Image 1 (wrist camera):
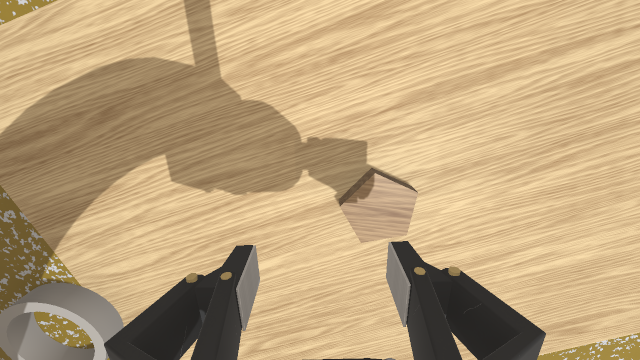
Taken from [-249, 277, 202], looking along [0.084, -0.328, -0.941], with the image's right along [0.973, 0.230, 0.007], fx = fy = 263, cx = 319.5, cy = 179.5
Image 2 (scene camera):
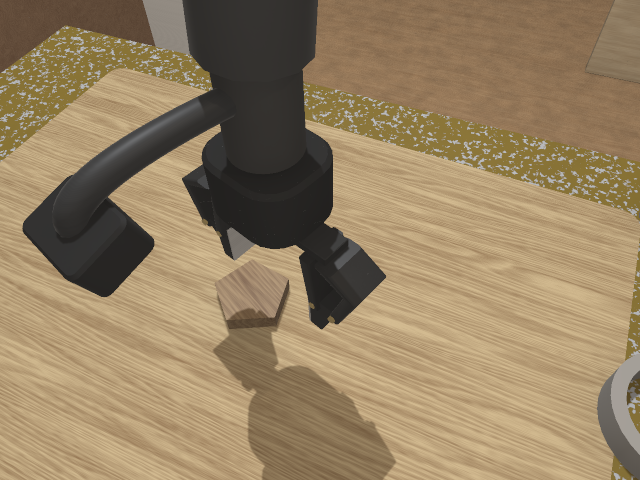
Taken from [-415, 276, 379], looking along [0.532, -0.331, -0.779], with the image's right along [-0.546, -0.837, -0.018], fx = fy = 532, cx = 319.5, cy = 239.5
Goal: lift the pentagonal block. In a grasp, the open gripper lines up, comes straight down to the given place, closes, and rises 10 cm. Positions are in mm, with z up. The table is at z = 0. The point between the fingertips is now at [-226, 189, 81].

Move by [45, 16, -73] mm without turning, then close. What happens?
It's held firmly, and lifts cleanly.

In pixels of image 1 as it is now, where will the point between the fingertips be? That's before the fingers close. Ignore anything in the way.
[380, 198]

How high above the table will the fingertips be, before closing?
7 mm
